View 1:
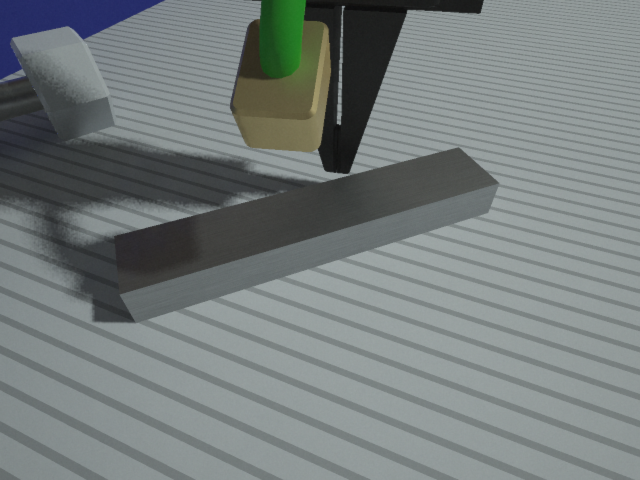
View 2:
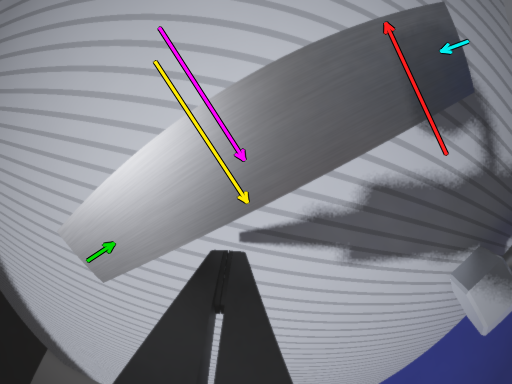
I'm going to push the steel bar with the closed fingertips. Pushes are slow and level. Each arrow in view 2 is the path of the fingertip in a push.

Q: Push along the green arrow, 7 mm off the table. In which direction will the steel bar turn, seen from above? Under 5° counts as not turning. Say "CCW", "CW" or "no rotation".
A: no rotation
